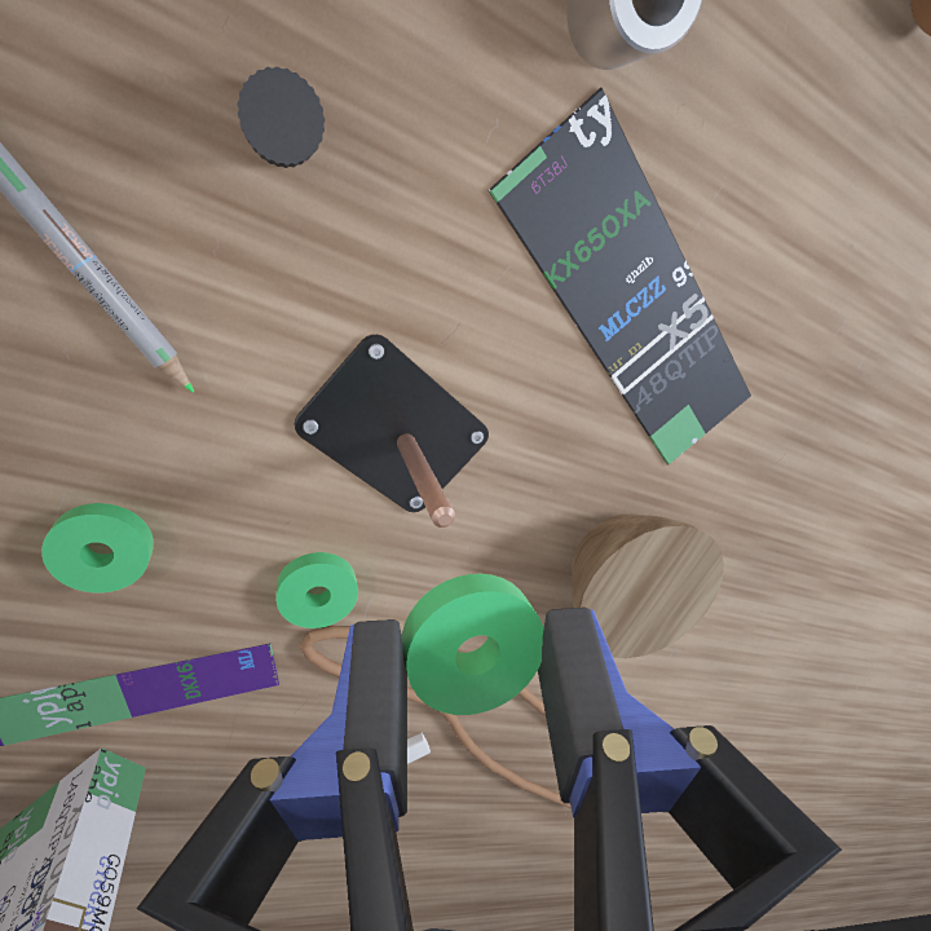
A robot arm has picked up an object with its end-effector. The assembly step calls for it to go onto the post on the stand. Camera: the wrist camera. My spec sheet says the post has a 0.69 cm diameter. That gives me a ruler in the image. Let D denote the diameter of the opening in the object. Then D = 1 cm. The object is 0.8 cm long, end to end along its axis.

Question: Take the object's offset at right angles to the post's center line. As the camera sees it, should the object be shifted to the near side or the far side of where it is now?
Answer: the near side
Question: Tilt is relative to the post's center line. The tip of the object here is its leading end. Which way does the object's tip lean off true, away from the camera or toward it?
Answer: Away
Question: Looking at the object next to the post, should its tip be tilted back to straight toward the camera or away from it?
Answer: Its tip should be tilted back toward the camera.
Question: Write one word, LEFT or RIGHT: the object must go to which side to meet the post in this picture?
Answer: RIGHT
